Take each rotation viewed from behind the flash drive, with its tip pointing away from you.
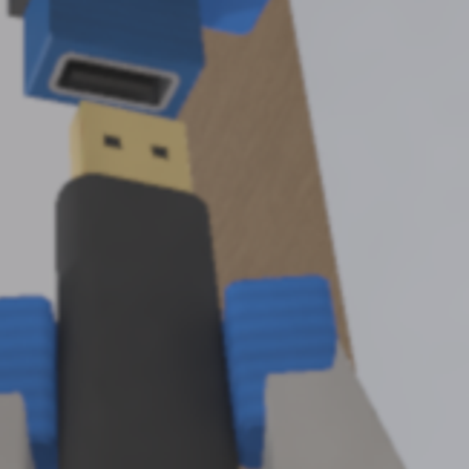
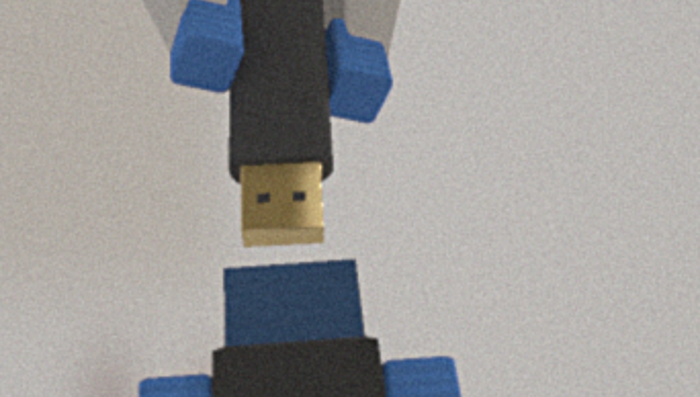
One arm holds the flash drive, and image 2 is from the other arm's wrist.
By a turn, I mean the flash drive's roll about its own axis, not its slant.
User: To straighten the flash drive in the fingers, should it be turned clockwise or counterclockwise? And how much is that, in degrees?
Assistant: counterclockwise, 22°
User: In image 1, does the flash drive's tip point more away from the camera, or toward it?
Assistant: away
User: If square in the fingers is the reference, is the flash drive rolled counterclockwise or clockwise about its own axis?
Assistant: clockwise
